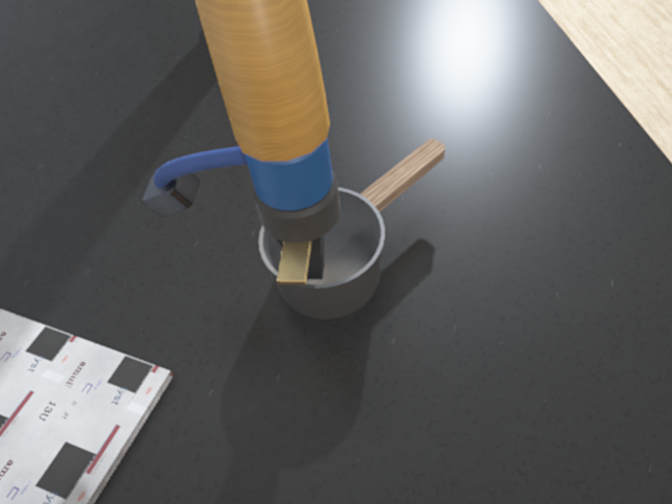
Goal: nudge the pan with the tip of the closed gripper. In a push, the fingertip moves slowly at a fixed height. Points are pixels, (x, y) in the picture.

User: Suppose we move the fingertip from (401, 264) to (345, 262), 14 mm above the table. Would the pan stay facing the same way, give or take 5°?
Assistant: Yes
